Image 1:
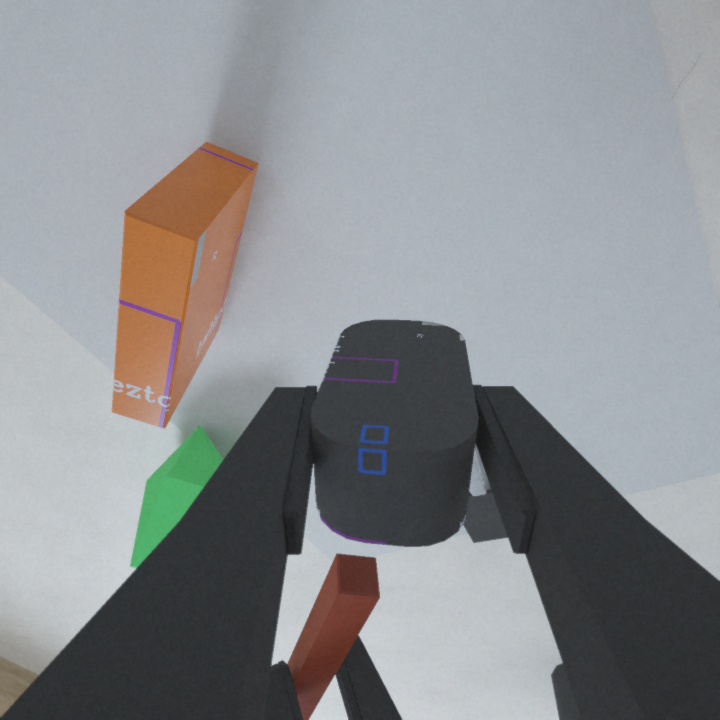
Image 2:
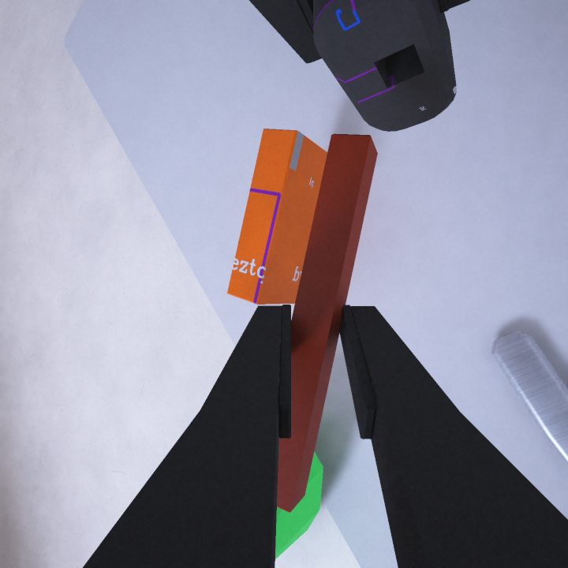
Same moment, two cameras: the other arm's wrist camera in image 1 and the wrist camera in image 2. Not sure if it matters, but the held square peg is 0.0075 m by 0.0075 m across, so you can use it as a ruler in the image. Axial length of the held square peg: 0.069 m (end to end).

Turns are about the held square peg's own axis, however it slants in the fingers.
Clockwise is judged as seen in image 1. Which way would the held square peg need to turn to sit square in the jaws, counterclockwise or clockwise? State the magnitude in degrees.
counterclockwise, 22.4°
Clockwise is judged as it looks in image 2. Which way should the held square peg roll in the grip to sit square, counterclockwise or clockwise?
clockwise
